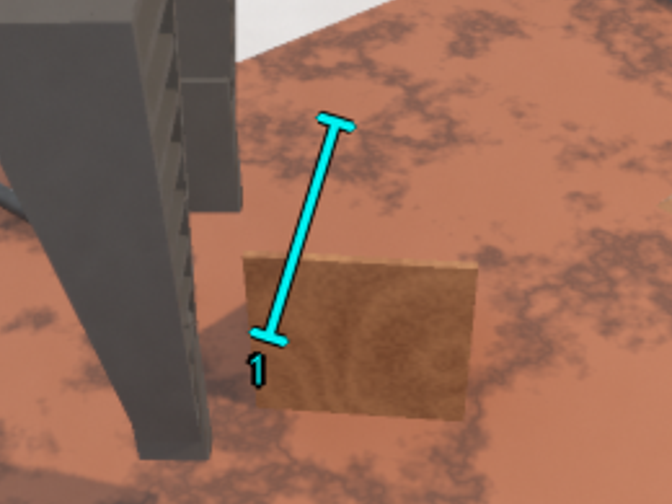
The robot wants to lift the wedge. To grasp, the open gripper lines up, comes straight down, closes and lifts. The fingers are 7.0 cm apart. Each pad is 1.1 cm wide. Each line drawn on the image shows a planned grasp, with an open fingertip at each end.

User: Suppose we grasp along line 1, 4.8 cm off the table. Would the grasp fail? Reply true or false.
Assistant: true
